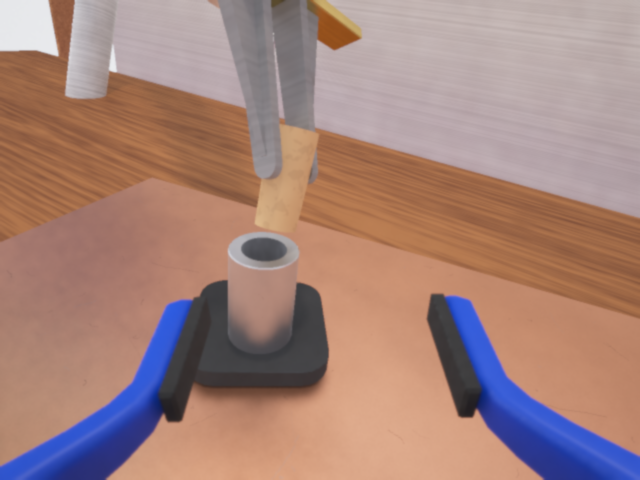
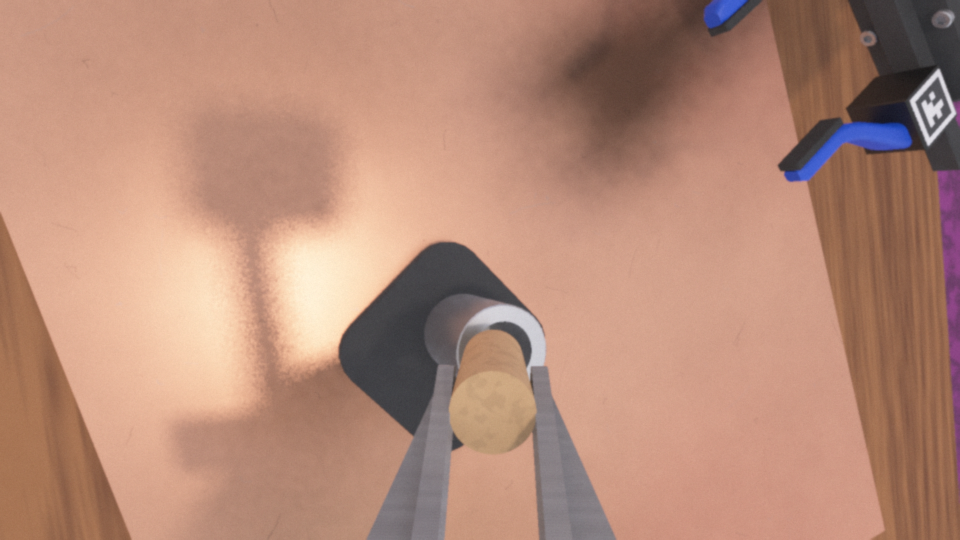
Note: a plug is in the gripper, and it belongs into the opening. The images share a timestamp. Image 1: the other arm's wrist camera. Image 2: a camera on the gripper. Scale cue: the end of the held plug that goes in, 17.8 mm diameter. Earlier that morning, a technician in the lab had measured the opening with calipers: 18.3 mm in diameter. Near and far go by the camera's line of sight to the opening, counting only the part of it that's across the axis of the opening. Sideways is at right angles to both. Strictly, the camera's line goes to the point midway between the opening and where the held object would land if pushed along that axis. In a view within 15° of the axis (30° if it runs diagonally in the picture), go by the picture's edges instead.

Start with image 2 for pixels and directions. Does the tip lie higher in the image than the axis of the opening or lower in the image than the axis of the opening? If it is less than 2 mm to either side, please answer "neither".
Lower

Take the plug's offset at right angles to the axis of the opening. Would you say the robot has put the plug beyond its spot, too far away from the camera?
No

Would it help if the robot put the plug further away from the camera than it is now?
Yes

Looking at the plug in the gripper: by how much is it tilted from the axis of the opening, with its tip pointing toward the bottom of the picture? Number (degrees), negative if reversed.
-15

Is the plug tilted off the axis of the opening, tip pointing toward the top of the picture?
Yes

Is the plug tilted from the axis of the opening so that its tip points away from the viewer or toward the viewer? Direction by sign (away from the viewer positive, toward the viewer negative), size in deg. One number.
14

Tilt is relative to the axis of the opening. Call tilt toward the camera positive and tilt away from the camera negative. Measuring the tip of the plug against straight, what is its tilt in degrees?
-14°

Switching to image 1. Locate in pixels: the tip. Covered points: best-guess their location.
[275, 227]

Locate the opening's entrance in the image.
[264, 248]

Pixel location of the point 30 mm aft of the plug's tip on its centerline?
[290, 151]

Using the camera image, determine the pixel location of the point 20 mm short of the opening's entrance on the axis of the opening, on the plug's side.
[266, 203]

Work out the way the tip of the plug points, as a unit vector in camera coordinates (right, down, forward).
[-0.21, 0.96, 0.17]

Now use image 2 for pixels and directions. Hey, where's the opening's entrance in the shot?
[503, 352]

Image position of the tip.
[492, 358]

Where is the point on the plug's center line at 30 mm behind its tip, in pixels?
[492, 398]

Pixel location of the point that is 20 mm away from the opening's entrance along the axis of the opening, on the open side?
[529, 364]

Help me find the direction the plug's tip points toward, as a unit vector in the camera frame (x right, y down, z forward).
[0.02, -0.16, 0.99]

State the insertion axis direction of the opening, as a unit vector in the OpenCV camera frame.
[-0.30, -0.03, 0.95]

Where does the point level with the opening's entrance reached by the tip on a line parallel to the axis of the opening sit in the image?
[484, 353]

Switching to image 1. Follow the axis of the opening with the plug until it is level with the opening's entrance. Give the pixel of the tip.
[274, 243]
